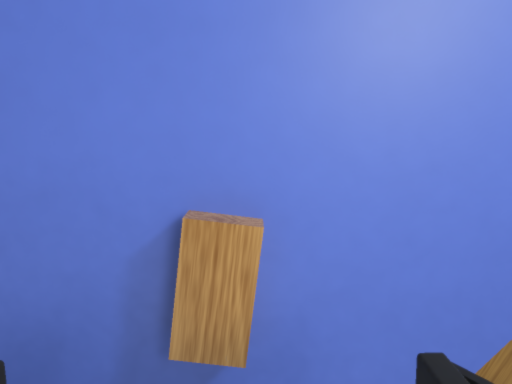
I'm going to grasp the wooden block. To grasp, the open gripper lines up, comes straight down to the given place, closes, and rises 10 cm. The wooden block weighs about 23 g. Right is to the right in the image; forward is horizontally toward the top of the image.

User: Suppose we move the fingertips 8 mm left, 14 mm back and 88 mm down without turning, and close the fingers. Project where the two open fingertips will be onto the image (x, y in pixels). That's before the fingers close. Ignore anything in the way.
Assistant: [104, 292] and [320, 289]

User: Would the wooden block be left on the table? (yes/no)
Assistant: no
